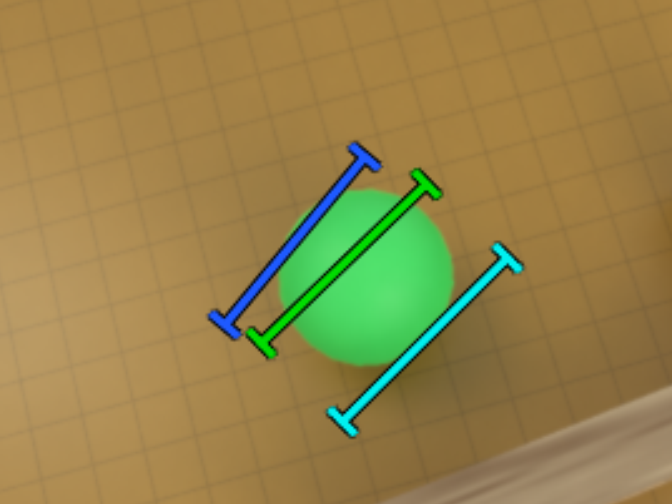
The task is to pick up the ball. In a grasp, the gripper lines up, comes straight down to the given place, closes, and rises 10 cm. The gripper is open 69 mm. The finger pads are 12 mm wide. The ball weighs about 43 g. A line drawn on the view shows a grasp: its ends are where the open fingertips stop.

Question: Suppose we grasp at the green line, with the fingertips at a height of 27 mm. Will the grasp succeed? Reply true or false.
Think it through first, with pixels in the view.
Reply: Open fingertips: (261, 343) and (426, 184)
Way in: clear.
The fingers overlap it by 24 mm from their tips.
Width at the pads: 50 mm
Once gripped, the pads press on it about 15° from head-on.
Weight: about 43 g
Center of mass: (366, 278), 8 mm horizontally from the middle of where it's gripped
The pads can hold that.
Answer: true
